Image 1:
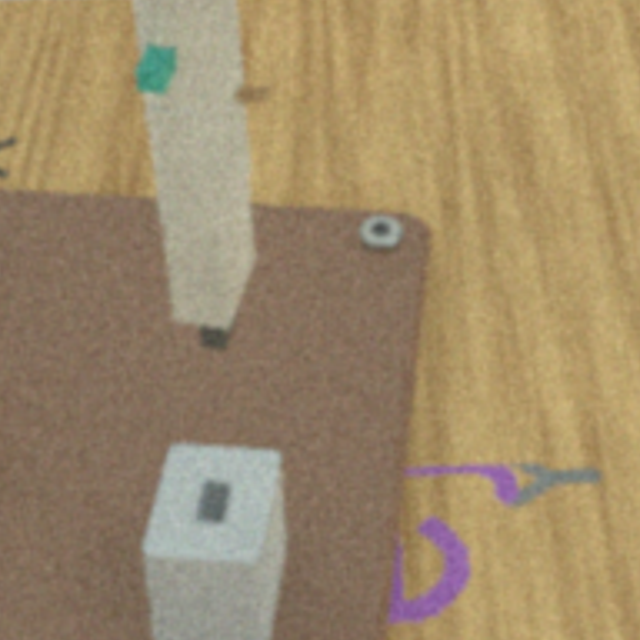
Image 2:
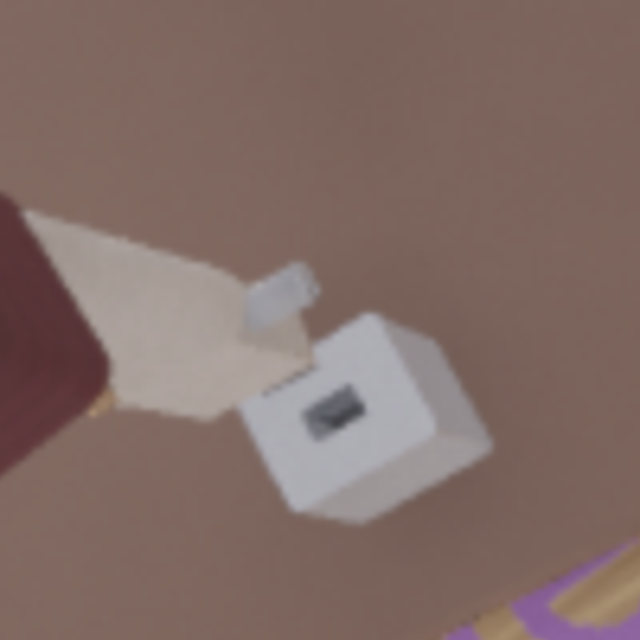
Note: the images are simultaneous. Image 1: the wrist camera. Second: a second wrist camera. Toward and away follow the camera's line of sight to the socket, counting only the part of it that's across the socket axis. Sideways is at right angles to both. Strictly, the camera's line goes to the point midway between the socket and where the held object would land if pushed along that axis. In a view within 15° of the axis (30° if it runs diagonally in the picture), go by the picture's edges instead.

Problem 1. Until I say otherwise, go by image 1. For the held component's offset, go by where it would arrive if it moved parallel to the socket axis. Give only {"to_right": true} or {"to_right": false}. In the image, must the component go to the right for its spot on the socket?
{"to_right": false}
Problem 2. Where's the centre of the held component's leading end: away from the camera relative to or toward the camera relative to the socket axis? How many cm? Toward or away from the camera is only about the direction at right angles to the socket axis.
Away, 0.29 cm
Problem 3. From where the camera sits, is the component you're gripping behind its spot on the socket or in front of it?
Behind
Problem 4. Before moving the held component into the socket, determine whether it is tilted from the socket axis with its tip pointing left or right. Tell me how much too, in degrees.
Right, 0.7°
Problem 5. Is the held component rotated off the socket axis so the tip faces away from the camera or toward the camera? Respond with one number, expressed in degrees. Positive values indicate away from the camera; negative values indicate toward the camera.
2.9
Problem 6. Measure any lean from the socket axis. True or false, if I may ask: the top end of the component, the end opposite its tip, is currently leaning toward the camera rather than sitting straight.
True
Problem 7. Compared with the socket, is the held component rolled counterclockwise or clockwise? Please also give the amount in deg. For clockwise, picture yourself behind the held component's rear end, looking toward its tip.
Clockwise, 5.3°
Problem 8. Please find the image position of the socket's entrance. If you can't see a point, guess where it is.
(213, 501)
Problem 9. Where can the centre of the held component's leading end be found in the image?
(220, 332)
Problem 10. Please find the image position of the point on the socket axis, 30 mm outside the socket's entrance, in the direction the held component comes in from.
(188, 235)
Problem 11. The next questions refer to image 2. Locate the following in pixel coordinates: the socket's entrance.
(333, 413)
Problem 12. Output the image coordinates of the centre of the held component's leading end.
(285, 368)
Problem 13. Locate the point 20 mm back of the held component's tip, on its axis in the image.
(126, 330)
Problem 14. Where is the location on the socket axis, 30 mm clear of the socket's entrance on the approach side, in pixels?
(139, 353)
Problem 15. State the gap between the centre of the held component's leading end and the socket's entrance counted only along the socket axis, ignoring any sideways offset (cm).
1.66 cm
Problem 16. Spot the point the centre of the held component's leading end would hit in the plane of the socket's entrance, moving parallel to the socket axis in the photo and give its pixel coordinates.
(380, 400)
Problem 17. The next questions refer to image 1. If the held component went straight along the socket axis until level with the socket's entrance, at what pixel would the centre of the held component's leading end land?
(231, 471)
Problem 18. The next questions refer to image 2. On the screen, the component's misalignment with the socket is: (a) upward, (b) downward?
(a) upward
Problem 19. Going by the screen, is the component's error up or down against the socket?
The error is up on the screen.
